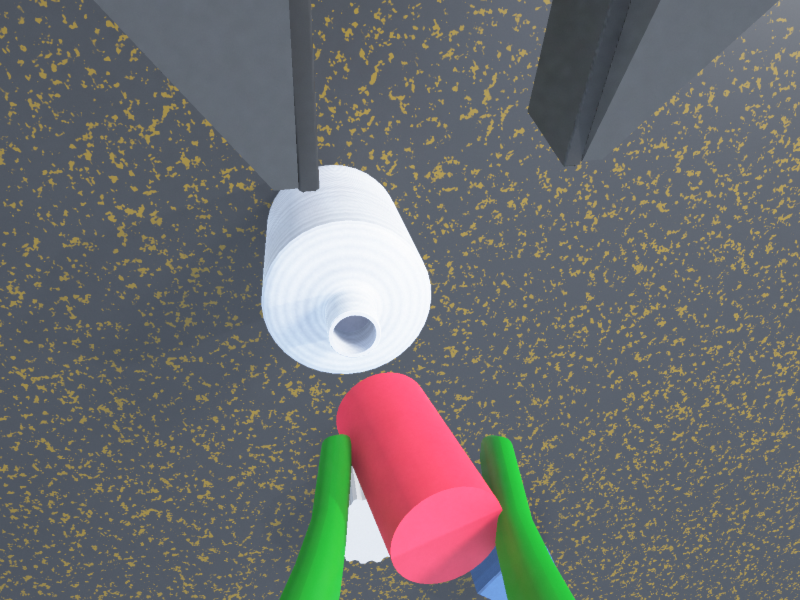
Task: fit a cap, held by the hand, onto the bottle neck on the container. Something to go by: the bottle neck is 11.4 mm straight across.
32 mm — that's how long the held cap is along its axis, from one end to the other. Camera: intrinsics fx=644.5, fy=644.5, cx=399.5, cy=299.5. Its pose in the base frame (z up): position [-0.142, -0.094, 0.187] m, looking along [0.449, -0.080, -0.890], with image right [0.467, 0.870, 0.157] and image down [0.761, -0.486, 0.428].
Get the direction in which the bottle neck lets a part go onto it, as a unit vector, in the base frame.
[0.00, 0.00, -1.00]
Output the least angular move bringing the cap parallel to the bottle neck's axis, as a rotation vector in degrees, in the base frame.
[9, -3, 0]
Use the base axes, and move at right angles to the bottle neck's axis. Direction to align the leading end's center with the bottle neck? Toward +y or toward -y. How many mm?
0.7 mm -y
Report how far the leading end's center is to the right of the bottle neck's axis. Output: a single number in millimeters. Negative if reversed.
+2.0
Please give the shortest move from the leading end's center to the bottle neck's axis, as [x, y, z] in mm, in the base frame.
[-3.8, -0.7, 0.0]
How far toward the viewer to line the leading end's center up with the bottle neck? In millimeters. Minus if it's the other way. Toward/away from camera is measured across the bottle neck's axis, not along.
+3.4
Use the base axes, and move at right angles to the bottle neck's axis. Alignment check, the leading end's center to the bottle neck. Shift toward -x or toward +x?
-x
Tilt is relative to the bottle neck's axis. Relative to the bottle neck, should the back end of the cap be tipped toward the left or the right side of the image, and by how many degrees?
Toward the left side, 9.6 degrees
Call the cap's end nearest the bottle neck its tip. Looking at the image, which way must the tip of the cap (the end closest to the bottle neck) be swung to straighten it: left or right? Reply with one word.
right
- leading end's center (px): [381, 412]
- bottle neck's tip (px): [354, 334]
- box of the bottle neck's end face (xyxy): [327, 310, 381, 358]
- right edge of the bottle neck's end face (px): [380, 329]
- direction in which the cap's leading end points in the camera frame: [-0.32, -0.39, 0.86]
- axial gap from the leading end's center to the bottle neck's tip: 24.4 mm
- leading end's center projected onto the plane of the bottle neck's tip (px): [366, 346]
